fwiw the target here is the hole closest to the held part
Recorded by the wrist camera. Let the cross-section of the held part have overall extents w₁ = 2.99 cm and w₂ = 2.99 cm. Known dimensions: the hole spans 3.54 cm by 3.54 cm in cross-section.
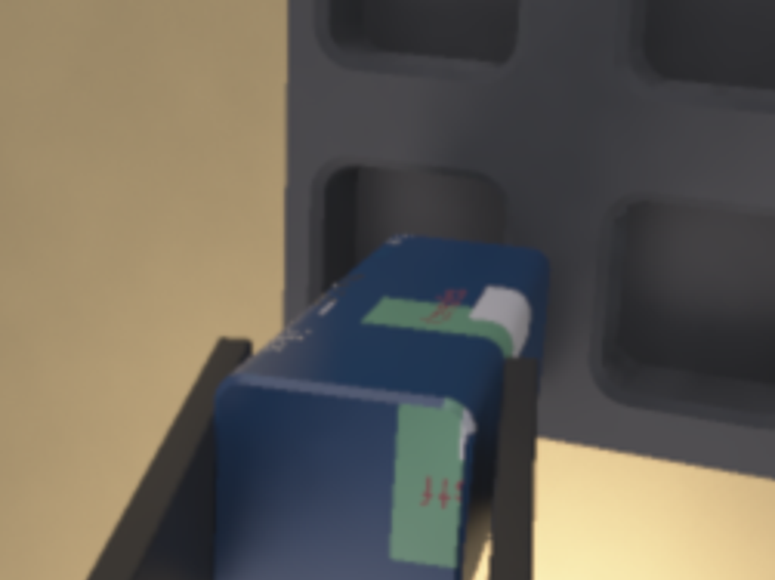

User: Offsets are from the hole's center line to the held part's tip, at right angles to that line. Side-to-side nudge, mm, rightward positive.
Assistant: -12 mm
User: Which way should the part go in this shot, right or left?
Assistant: It should go left.
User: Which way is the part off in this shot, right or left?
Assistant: It's off to the right.
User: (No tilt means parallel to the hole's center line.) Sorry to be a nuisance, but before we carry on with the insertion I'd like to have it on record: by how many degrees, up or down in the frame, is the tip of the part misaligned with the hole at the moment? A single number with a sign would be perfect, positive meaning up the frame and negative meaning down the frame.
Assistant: -2°
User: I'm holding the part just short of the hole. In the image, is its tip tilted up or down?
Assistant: Down
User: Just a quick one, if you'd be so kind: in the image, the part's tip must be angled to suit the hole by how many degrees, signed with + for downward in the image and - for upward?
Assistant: -2°
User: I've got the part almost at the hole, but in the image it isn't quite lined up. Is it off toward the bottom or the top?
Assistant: bottom
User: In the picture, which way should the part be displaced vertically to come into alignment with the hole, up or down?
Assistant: Up
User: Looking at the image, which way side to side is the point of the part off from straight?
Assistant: Left
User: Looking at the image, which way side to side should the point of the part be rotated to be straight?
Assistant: Right
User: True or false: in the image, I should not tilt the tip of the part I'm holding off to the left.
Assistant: True
